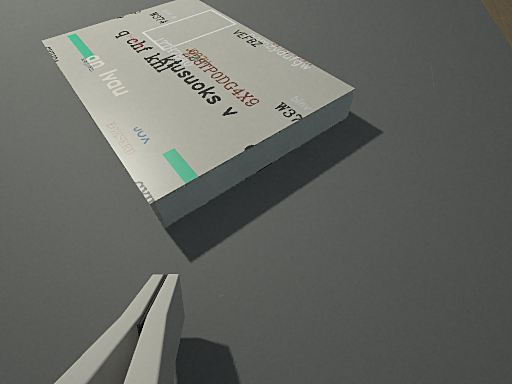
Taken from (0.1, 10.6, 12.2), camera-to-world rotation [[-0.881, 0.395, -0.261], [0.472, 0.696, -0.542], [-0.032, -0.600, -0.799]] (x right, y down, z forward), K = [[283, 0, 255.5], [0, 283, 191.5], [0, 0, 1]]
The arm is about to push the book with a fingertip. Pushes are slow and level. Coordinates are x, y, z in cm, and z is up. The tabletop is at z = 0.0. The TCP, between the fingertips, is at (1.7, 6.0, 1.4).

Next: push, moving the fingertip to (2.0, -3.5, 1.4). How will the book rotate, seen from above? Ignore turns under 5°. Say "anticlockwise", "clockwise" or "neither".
neither
